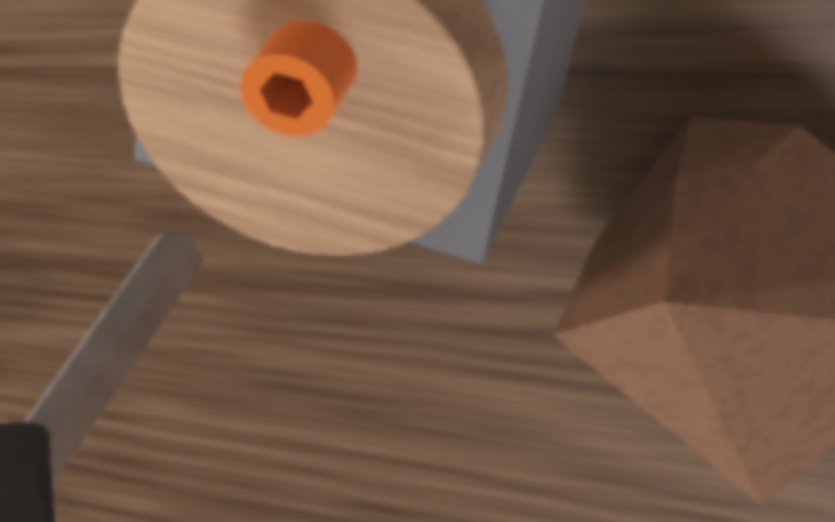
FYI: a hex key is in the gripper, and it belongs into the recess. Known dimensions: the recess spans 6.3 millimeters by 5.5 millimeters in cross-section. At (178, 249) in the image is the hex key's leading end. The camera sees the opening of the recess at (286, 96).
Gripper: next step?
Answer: It's lined up and straight, so push it straight in.

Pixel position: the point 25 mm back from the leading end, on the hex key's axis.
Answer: (67, 409)

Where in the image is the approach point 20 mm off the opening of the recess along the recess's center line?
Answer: (216, 196)

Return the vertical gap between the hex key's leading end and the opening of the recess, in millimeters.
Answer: 30 mm

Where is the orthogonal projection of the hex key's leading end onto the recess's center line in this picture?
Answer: (177, 251)

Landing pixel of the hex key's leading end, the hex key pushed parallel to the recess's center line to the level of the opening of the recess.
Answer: (287, 94)

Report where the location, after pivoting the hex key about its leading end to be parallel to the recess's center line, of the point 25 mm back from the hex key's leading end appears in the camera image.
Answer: (67, 409)
